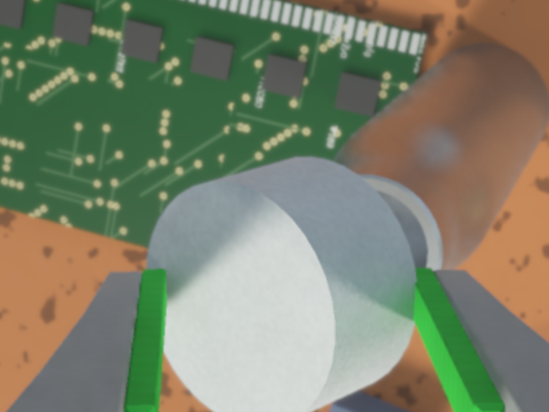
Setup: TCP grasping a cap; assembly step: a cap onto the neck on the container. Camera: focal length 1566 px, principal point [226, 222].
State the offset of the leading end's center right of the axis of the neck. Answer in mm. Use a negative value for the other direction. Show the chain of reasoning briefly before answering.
Leading end at [321, 273], neck at [365, 250]
Gap along the axis ≈ 24.5 mm
Pushed straight on, it lands at [371, 217]
Its miss has a component of 5.5 px right
Scale that way ≈ 8.2 px/mm
Offset = 5.5 / 8.2 = 0.7 mm
=> +0.7
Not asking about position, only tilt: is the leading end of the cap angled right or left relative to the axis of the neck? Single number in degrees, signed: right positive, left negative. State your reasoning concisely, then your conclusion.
Leading end at [321, 273]
10 mm back along its center line: [259, 296]
If it were straight, that would be at [297, 301]
The difference has a component of 40.9 px left
At about 9.7 px/mm, that's 40.9 / 9.7 = 4.2 mm
Its tail end leans asin(4.2 / 10) = 25° that way, so its leading end points right
=> +25
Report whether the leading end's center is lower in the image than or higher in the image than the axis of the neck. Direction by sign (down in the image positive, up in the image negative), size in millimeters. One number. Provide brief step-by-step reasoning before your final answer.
Leading end at [321, 273], neck at [365, 250]
Gap along the axis ≈ 24.5 mm
Pushed straight on, it lands at [371, 217]
Its miss has a component of 33.3 px up in the image
Scale that way ≈ 8.05 px/mm
Offset = 33.3 / 8.05 = 4.1 mm
=> -4.1
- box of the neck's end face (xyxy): [290, 174, 441, 324]
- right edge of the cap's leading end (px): [419, 299]
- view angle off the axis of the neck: 20°
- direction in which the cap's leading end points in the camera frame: [0.67, -0.21, 0.71]
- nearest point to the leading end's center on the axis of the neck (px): [314, 310]
